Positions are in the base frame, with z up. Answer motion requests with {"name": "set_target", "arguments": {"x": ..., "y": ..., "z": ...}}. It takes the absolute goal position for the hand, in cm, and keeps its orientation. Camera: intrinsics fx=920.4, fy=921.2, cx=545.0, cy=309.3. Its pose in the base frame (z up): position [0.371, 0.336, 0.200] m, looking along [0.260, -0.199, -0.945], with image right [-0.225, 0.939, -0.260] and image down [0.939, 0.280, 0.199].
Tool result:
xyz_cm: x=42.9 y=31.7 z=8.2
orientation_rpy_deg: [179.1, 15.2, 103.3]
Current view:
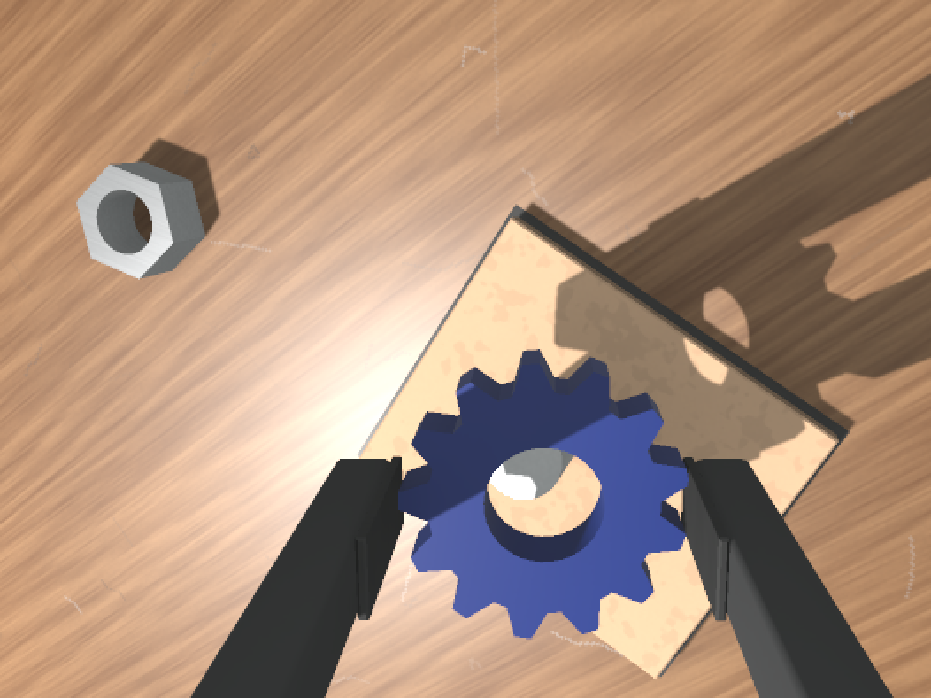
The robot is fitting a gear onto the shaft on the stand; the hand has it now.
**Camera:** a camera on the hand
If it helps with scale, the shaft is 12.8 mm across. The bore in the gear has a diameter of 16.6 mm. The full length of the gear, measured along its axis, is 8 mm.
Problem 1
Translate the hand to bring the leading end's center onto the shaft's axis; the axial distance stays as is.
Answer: {"name": "set_target", "arguments": {"x": 43.1, "y": 31.1, "z": 8.2}}
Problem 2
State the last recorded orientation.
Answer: [179.1, 15.2, 103.3]
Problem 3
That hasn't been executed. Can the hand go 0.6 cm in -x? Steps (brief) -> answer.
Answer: Now at x=42.9 y=31.7 z=8.2
Move by x=-0.6 y=0.0 z=0.0
x: 42.9 - 0.6 = 42.3
y: 31.7 + 0.0 = 31.7
z: 8.2 + 0.0 = 8.2
Final answer: {"name": "set_target", "arguments": {"x": 42.3, "y": 31.7, "z": 8.2}}
